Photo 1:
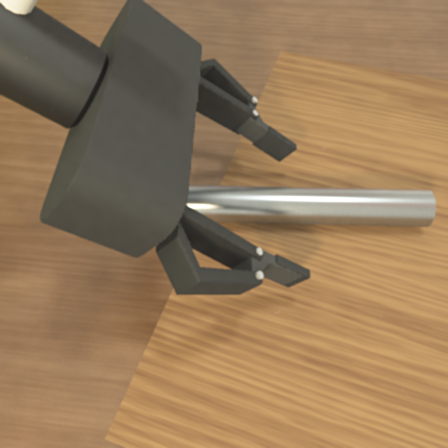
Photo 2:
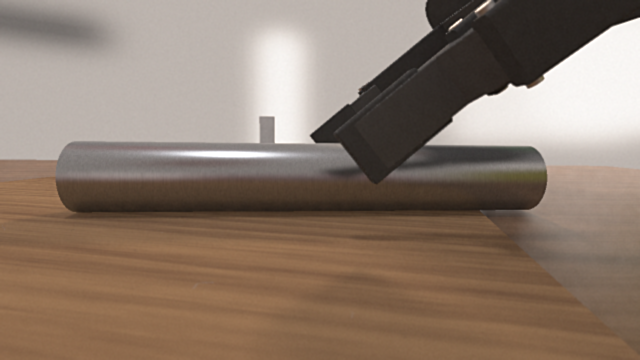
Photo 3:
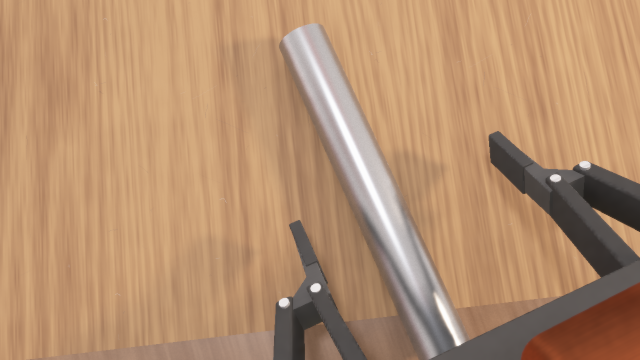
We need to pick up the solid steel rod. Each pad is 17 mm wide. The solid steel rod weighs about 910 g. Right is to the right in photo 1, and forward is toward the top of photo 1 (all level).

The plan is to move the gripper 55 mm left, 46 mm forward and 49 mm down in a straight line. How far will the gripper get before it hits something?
About 31 mm
